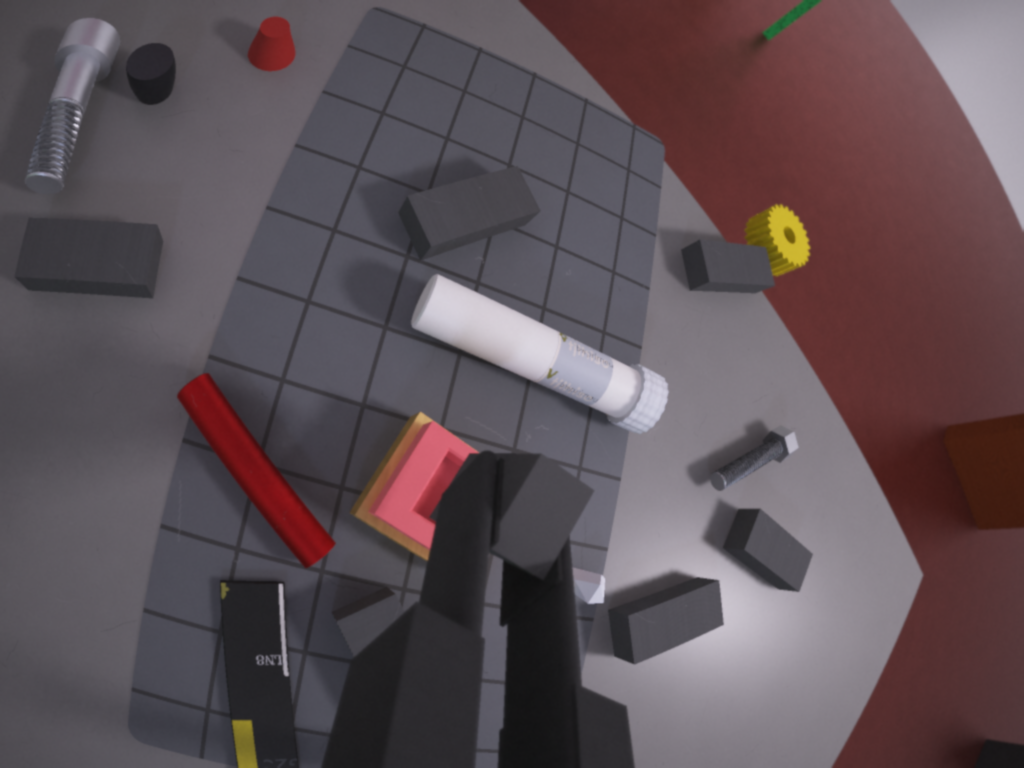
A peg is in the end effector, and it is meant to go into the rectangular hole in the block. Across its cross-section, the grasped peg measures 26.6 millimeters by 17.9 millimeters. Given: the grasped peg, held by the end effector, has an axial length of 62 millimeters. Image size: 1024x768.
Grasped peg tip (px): (470, 498)
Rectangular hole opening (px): (450, 493)
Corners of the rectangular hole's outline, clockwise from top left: (449, 450), (487, 476), (452, 535), (412, 510)
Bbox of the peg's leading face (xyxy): [428, 452, 509, 543]
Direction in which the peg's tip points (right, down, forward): [-0.35, 0.11, 0.93]
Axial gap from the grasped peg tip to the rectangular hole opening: 24.5 mm
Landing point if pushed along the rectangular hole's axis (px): (448, 497)
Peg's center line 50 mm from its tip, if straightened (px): (533, 501)
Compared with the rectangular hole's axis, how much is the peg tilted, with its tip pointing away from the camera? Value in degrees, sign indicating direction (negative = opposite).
3
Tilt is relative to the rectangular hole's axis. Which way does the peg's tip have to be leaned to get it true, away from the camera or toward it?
Toward
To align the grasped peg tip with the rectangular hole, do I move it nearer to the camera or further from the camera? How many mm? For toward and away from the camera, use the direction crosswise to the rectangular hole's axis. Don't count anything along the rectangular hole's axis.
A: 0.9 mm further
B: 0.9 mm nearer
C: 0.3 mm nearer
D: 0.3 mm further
A
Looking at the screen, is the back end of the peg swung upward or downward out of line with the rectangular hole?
downward
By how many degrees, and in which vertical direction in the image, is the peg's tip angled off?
4° up
